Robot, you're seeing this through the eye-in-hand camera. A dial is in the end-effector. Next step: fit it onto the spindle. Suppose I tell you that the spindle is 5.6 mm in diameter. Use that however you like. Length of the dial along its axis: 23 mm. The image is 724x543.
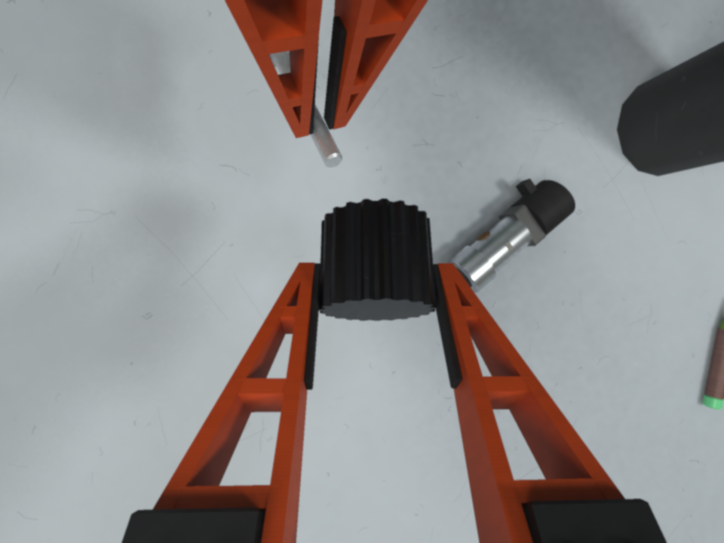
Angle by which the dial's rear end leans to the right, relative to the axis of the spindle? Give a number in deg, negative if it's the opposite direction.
-24
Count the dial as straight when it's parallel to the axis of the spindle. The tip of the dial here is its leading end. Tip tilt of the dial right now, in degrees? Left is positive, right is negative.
-24°
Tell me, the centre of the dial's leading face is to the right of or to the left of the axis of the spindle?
Right
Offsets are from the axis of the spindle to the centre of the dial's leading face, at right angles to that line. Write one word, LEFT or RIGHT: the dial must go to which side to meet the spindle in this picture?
LEFT
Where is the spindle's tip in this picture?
[334, 162]
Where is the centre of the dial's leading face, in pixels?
[375, 225]
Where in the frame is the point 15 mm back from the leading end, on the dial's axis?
[376, 279]
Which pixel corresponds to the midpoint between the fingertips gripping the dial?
[376, 268]
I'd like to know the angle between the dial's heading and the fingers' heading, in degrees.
22
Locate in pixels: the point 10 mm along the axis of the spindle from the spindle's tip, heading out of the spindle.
[348, 189]
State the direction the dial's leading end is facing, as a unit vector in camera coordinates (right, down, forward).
[-0.01, -0.96, 0.29]
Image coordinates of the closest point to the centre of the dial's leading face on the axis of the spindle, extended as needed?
[368, 229]
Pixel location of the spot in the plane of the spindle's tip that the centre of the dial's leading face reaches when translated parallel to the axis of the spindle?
[340, 158]
